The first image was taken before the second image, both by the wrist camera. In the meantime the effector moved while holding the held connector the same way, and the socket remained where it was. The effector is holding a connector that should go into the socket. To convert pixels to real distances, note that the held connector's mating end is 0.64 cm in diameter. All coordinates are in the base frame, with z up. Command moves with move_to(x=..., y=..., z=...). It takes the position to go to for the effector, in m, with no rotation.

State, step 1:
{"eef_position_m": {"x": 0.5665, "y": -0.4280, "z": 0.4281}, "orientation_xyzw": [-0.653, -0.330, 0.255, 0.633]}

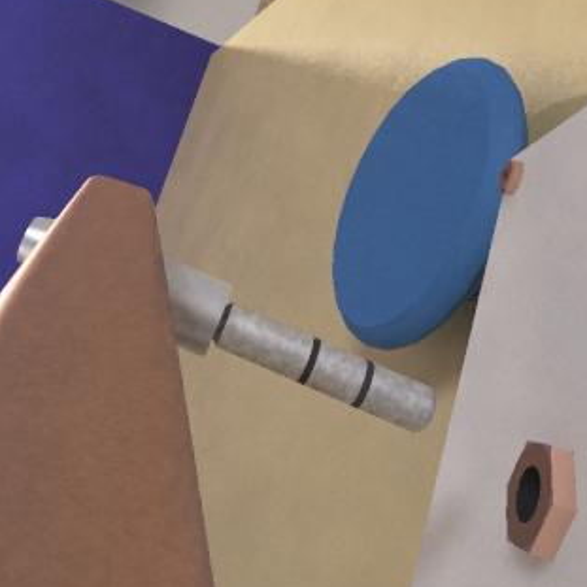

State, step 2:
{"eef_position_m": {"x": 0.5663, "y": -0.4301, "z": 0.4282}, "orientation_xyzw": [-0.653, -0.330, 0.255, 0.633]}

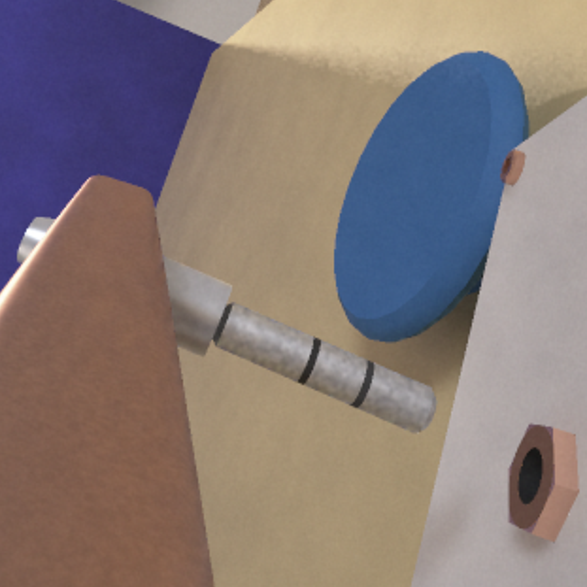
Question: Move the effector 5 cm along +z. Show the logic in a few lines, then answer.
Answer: Now at {"x": 0.5663, "y": -0.4301, "z": 0.4282}
Move by {"x": 0.0000, "y": 0.0000, "z": 0.0500}
x: 0.5663 + 0.0000 = 0.5663
y: -0.4301 + 0.0000 = -0.4301
z: 0.4282 + 0.0500 = 0.4782
=> move_to(x=0.5663, y=-0.4301, z=0.4782)
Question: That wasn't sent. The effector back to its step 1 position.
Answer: move_to(x=0.5665, y=-0.4280, z=0.4281)
